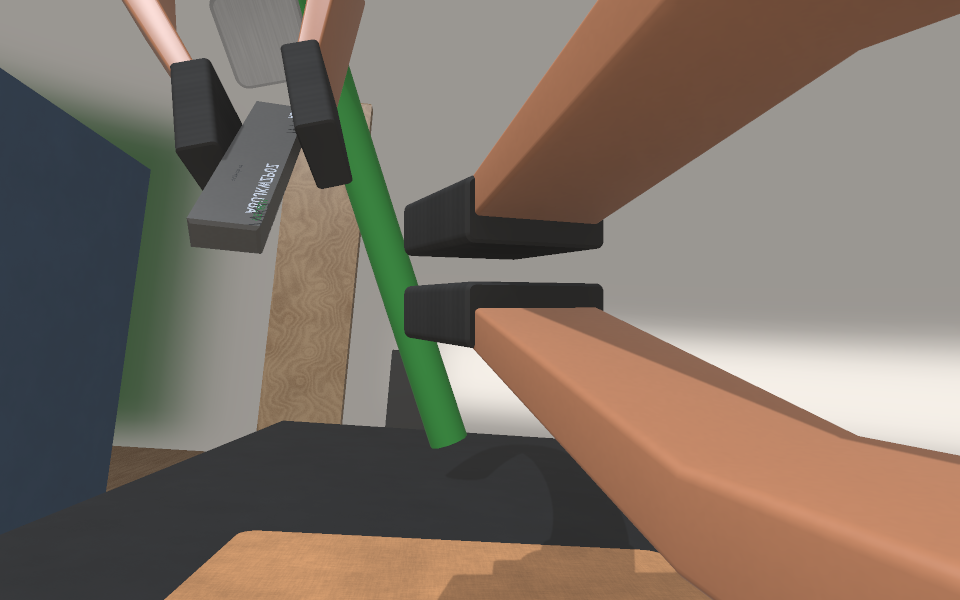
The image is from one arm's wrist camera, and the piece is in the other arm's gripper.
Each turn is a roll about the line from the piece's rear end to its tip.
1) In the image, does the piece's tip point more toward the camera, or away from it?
Toward
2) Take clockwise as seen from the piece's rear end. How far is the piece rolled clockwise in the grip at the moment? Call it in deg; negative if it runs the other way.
-16
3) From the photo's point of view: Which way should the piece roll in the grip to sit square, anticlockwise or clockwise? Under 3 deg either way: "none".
Anticlockwise
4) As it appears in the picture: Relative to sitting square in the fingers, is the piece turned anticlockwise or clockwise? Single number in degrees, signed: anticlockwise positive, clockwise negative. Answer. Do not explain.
-16
